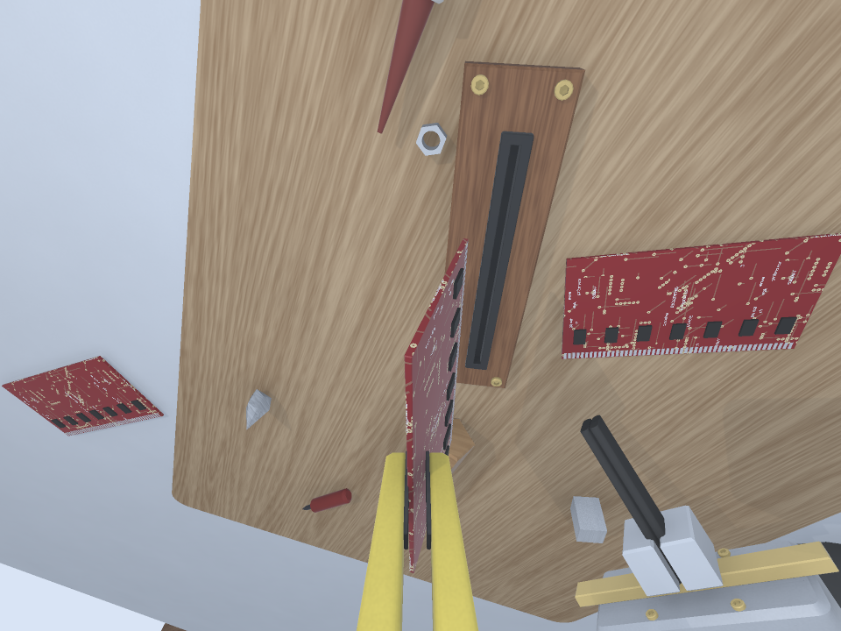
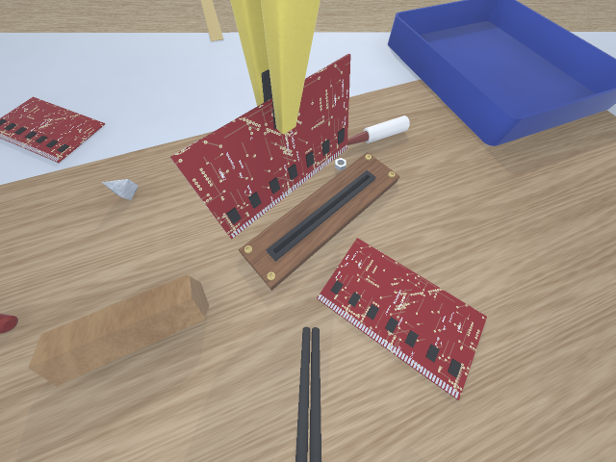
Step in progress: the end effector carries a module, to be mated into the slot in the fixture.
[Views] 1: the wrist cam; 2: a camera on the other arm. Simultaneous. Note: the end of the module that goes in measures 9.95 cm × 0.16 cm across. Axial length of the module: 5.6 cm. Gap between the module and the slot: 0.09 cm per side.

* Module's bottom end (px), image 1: (456, 359)
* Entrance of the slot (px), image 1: (492, 275)
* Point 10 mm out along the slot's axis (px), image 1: (493, 288)
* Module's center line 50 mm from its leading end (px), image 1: (417, 474)
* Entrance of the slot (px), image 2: (325, 210)
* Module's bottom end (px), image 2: (295, 188)
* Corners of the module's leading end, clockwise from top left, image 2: (233, 235), (343, 150), (344, 150), (235, 236)
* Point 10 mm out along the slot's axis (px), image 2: (326, 203)
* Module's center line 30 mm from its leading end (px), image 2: (286, 148)
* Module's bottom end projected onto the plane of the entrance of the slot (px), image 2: (296, 214)
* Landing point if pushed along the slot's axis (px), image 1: (459, 309)
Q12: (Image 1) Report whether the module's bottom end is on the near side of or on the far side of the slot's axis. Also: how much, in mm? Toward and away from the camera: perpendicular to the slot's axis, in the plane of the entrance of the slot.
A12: Far side, 17.6 mm
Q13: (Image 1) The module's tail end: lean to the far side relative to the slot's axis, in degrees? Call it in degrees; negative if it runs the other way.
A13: -1
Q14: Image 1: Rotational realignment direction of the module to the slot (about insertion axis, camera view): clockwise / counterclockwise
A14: clockwise
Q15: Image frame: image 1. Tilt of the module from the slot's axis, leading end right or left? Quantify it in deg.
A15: Right, 10°
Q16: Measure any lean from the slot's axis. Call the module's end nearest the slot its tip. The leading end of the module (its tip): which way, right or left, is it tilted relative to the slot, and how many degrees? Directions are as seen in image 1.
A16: Right, 10°
